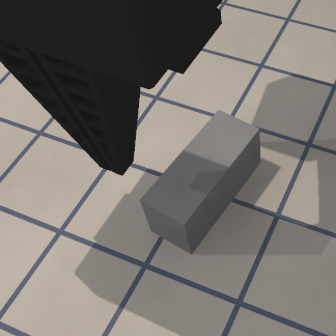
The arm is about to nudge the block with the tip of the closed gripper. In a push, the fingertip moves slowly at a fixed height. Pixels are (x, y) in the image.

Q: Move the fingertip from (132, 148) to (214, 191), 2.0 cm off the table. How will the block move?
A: It slides, and turns counterclockwise by about 30° (seen from above).
